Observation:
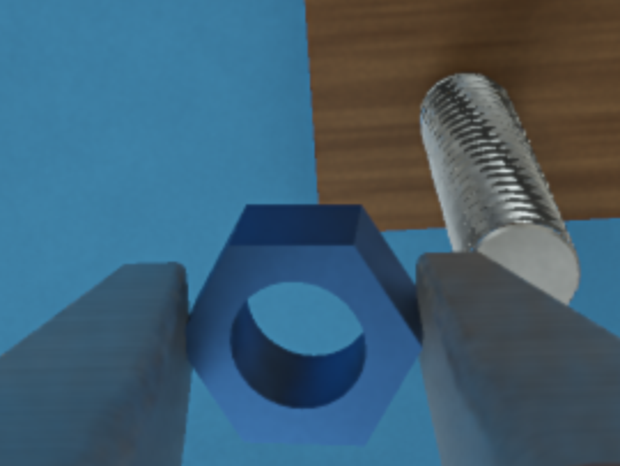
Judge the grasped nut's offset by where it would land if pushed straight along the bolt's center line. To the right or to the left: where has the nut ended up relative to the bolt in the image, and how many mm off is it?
To the left, 17.2 mm
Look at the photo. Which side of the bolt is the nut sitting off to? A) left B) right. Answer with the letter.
A
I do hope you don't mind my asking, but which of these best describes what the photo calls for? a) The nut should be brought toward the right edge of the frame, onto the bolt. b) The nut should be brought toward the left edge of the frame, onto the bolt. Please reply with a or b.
a
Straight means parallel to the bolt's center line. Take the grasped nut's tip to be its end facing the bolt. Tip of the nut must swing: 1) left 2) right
1
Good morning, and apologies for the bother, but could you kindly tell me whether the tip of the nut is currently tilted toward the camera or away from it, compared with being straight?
Away
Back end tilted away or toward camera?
toward
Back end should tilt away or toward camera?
away
